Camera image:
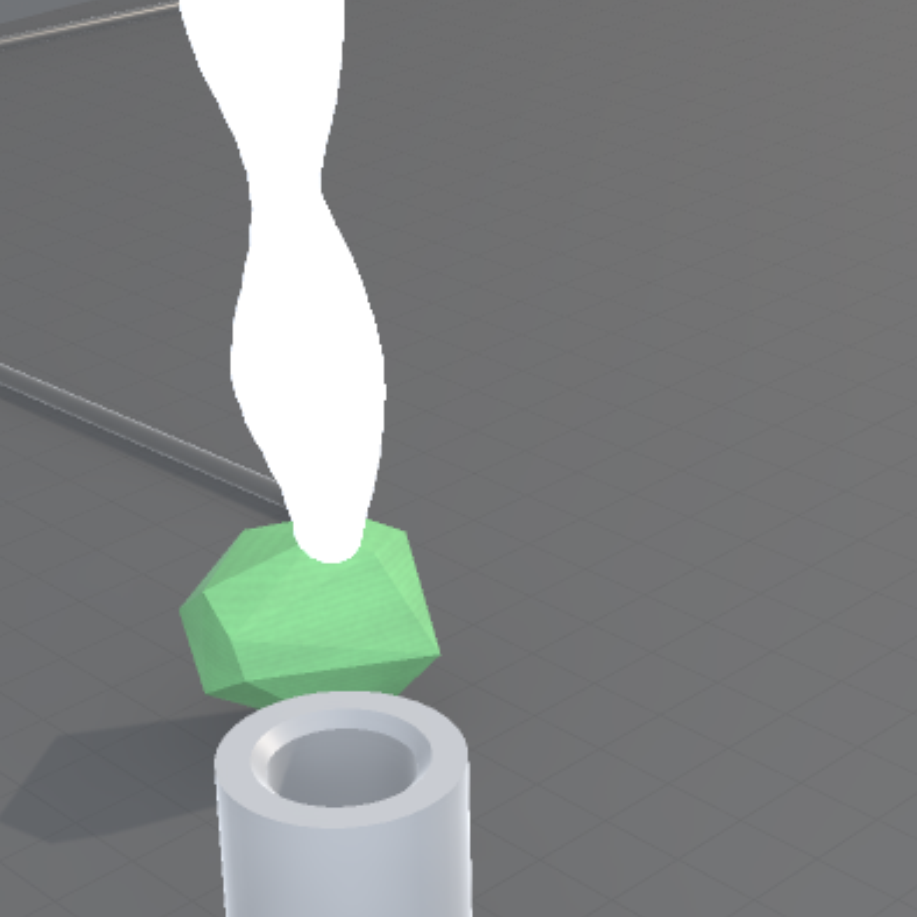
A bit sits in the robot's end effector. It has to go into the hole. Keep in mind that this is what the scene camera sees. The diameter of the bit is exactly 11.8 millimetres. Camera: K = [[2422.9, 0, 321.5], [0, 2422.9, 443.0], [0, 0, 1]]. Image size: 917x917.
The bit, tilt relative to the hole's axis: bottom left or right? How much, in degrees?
right, 3.8 deg

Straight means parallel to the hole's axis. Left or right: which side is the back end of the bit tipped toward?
Left
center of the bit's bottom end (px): (327, 530)
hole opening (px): (341, 756)
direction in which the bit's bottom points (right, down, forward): [0.11, 0.91, 0.41]
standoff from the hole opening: 21.0 mm
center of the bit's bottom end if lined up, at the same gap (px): (329, 531)
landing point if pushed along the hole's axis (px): (338, 754)
